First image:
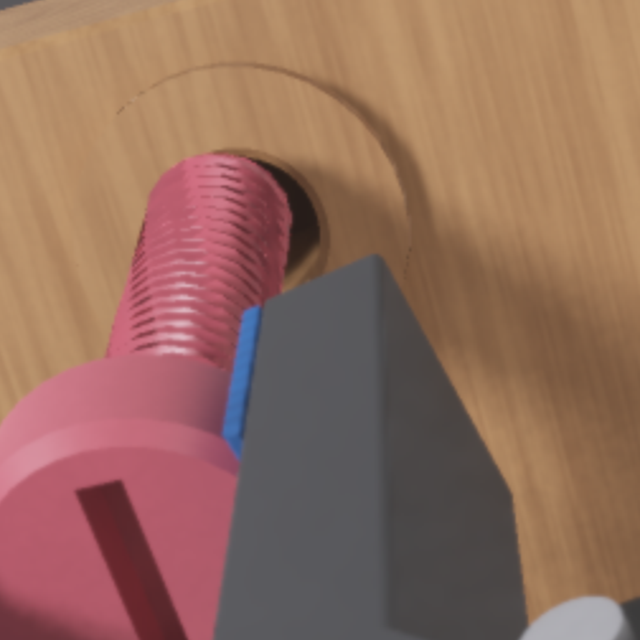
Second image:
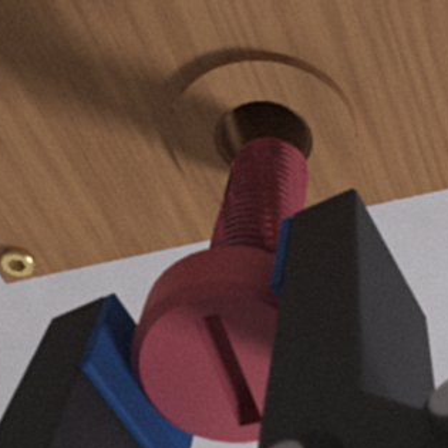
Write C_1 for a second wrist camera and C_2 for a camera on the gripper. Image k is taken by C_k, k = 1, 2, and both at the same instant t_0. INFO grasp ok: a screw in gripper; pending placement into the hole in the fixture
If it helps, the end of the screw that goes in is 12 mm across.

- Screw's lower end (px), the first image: (219, 217)
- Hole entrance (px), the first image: (240, 237)
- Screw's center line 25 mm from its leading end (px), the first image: (188, 368)
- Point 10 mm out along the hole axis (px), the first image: (226, 265)
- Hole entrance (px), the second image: (263, 140)
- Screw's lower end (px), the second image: (270, 171)
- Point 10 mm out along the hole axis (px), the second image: (259, 182)
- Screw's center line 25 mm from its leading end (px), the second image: (253, 253)
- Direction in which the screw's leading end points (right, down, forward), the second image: [0.00, -0.56, 0.83]
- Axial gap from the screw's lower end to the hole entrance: 4 mm
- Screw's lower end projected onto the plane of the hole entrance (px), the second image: (272, 154)
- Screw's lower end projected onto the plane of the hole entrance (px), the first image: (225, 206)
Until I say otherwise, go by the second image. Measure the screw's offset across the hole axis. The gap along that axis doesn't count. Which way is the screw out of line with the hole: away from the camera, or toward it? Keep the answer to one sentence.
It is out of line away from the camera.
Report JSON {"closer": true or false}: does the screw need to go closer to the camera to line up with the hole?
{"closer": true}
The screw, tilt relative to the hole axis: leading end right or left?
Right
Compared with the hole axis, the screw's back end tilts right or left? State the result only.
Left
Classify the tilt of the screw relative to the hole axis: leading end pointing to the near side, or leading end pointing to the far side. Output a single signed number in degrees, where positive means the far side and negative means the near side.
+12.9
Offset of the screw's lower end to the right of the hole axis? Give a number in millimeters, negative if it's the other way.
+1
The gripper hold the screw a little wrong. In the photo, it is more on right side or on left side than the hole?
Right side
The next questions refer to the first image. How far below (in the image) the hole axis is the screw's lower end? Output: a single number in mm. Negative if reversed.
-3
